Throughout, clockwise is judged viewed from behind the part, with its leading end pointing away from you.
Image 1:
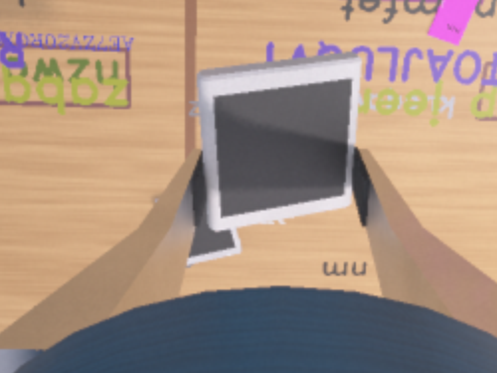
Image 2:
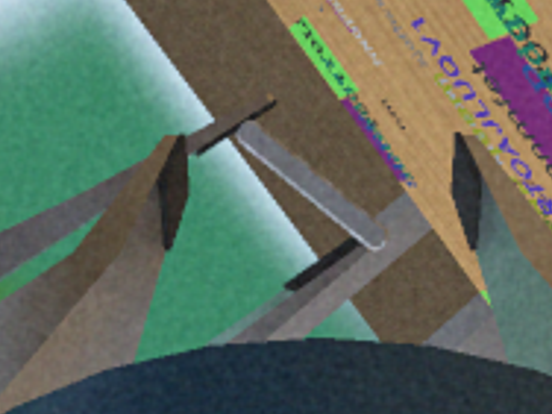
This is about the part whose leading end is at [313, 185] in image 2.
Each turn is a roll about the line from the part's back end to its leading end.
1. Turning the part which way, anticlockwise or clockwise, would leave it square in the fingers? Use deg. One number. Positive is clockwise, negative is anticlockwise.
-17.1
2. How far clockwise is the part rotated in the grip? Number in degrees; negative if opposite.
17.1
